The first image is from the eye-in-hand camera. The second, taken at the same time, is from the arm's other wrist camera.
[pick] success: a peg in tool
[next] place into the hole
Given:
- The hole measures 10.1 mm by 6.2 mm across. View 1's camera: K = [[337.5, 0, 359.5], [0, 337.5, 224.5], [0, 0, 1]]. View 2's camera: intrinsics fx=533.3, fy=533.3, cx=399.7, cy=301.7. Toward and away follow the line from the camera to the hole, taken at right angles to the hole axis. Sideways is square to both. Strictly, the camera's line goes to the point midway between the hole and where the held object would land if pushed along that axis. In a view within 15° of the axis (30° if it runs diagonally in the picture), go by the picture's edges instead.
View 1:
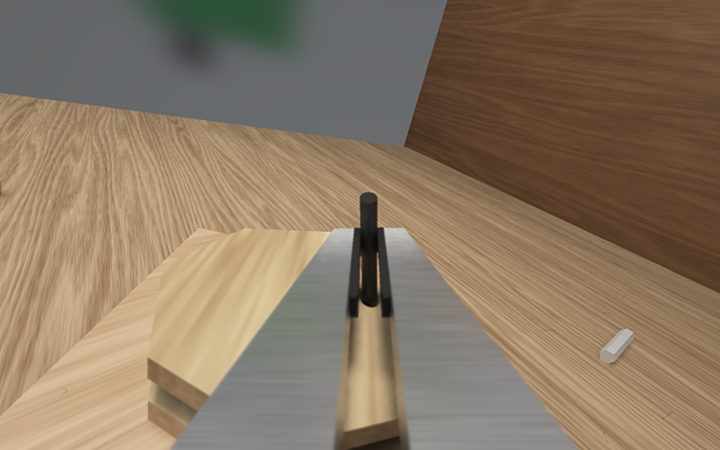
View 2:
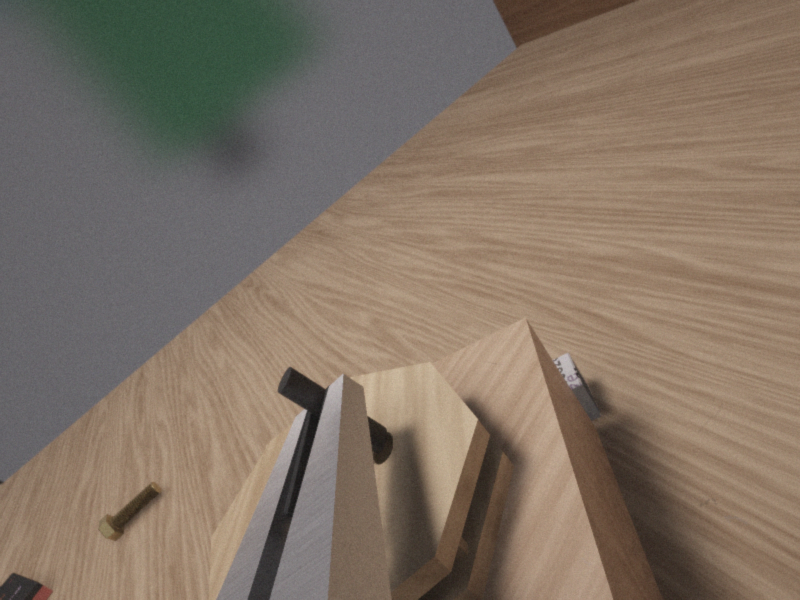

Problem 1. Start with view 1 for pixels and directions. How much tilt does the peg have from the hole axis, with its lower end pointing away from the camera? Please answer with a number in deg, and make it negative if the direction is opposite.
4.4
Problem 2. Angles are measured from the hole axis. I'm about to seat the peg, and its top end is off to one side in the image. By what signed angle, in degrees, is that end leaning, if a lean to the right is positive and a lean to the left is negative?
-14.7°
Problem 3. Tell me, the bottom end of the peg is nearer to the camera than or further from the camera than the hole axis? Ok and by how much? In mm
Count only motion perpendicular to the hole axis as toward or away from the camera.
Further, 2 mm
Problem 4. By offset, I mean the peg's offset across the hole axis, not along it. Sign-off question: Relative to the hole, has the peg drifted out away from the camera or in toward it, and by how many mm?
Out away from the camera, 2 mm
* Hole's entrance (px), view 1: [369, 296]
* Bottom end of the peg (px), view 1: [369, 290]
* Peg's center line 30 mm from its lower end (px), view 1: [368, 200]
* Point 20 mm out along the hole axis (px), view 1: [387, 240]
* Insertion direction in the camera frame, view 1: [-0.24, 0.89, 0.39]
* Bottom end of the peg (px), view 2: [380, 439]
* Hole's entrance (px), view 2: [382, 447]
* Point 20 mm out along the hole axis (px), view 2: [336, 398]
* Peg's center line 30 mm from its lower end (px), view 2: [287, 381]
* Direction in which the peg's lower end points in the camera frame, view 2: [0.75, 0.57, 0.34]
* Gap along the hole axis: 1 mm
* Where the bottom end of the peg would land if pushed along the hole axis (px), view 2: [382, 441]
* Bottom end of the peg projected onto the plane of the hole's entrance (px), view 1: [369, 292]
